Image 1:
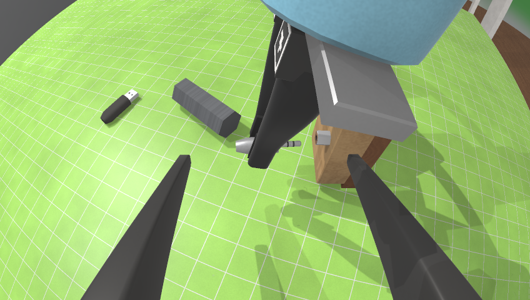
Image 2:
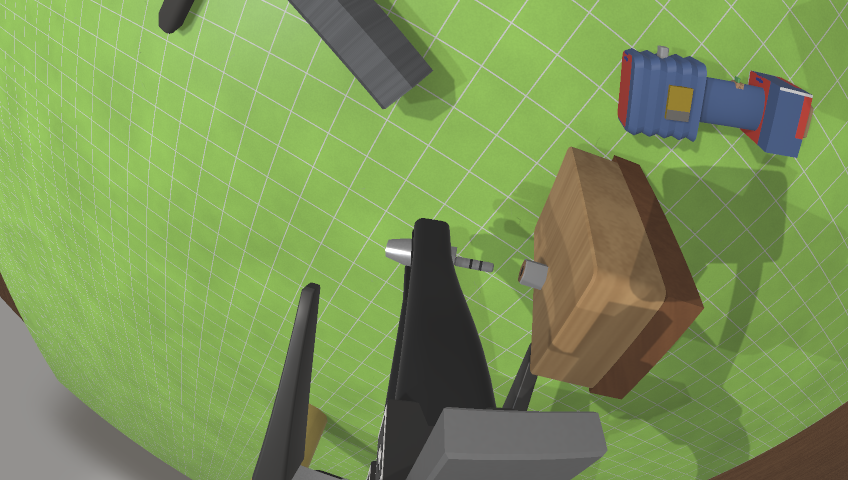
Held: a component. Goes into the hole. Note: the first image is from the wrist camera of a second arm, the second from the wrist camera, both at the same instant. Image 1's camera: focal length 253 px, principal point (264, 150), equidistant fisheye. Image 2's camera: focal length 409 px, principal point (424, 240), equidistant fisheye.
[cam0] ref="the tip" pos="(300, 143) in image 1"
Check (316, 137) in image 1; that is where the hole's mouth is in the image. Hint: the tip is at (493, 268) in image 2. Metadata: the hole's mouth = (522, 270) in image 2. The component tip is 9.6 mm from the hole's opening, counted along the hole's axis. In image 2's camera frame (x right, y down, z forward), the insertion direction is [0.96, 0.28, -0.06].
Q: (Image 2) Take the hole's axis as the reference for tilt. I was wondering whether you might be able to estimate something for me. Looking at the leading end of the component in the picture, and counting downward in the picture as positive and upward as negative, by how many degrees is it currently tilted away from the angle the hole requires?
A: -6°
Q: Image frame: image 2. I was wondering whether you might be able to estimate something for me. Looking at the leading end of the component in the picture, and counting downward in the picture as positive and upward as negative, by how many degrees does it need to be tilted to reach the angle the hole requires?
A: +6°
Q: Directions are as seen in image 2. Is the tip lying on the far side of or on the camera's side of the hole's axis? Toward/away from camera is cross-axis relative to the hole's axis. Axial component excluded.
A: far side
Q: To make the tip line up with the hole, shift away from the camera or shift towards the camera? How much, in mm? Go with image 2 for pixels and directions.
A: towards, 3.4 mm
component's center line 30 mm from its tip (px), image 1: (250, 145)
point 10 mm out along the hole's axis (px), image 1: (300, 137)
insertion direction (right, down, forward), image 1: [1.00, 0.03, 0.02]
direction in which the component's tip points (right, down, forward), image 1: [0.99, -0.05, 0.10]
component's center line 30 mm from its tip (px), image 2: (410, 252)
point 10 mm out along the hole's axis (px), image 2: (495, 262)
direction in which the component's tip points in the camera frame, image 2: [0.98, 0.18, -0.10]
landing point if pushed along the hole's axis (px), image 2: (518, 275)
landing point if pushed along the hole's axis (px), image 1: (316, 144)
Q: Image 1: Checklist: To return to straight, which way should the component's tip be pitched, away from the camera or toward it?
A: The tip should be pitched 5° toward the camera.
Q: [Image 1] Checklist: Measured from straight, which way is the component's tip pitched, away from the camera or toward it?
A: The tip is pitched 5° away from the camera.
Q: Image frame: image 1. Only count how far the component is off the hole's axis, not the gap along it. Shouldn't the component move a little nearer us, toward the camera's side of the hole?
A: No
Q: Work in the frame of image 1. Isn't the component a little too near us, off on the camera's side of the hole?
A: Yes
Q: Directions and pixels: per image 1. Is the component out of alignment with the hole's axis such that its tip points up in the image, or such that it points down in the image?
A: up
